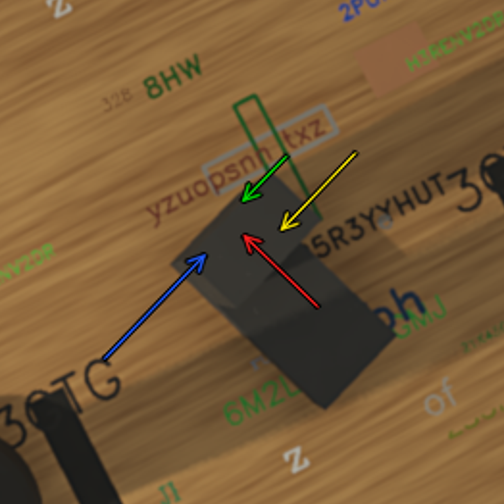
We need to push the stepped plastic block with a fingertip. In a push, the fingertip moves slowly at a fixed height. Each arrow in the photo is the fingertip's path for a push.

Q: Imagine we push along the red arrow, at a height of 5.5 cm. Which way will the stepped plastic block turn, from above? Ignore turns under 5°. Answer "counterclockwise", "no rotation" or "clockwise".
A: no rotation
